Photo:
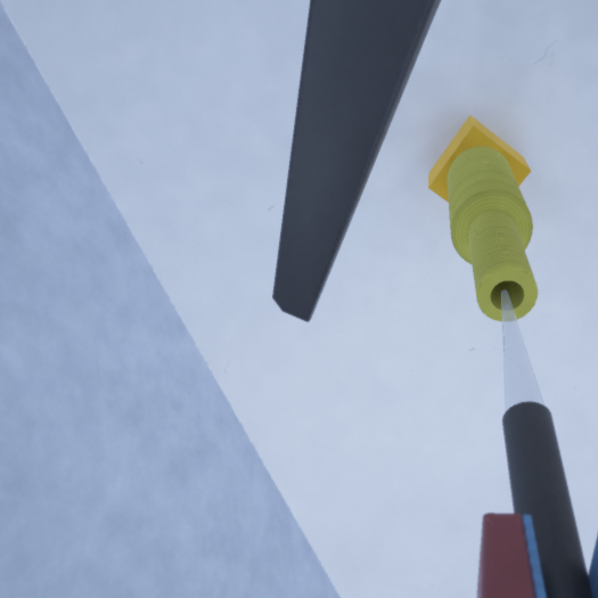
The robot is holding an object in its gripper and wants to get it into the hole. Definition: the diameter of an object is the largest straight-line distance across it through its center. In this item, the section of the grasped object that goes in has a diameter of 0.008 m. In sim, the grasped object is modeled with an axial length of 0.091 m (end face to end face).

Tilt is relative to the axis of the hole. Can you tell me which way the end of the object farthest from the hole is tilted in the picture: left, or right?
Left
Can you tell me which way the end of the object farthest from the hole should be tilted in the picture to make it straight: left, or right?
Right
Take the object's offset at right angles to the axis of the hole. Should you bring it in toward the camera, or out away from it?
Out away from it
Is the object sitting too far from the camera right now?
No
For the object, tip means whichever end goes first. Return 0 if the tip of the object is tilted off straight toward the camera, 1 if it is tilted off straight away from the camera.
0
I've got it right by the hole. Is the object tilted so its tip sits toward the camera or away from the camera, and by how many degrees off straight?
Tip toward the camera, 6°
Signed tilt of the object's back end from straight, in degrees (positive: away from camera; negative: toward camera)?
+6°
